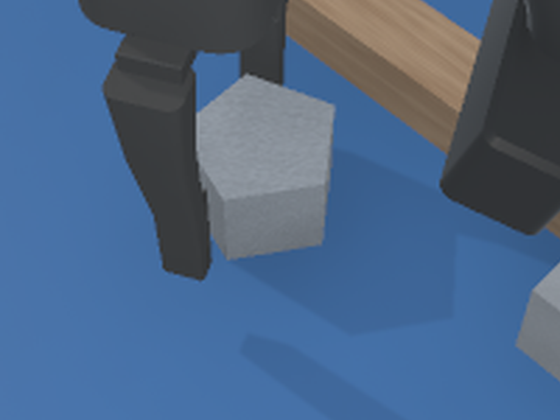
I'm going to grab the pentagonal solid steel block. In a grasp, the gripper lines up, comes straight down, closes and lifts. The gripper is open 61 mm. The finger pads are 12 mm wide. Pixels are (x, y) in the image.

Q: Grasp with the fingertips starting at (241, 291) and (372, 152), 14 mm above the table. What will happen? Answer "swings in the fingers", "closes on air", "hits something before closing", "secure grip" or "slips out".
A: slips out
